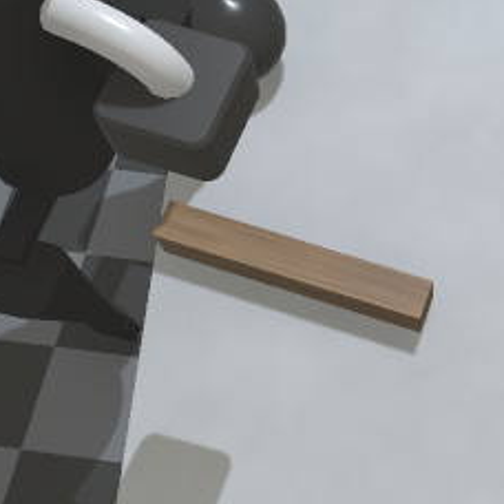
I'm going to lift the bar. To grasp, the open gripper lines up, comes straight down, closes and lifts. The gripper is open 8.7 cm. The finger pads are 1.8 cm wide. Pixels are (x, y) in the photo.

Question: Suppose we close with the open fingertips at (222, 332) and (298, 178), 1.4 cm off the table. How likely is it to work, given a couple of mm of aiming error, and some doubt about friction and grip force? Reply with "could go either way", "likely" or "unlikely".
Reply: likely
